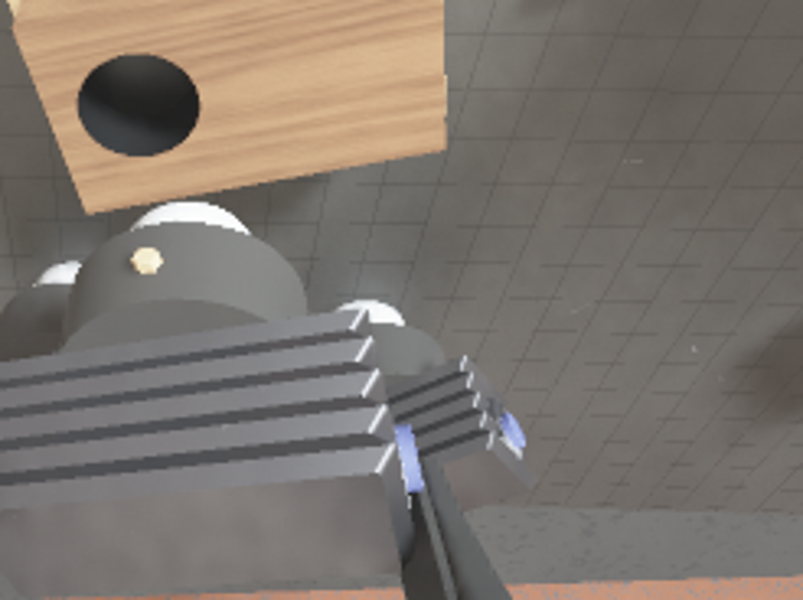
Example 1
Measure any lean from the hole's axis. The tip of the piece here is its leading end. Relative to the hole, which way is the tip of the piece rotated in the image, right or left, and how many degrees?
Right, 3 degrees
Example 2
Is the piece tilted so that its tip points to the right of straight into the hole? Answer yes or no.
yes
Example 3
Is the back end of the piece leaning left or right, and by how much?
Left, 3°
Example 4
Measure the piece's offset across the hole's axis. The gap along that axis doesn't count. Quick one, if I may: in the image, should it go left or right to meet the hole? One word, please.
left
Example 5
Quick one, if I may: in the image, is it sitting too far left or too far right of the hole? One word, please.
right
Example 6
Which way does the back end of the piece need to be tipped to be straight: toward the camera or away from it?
The back end needs to be tipped away from the camera.
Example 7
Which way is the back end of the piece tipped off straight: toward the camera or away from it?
The back end is tipped toward the camera.
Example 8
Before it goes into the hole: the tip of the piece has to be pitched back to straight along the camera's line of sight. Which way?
Toward the lens
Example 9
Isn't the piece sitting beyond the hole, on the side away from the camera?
Yes
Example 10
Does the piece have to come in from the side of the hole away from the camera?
Yes
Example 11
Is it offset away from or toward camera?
Away
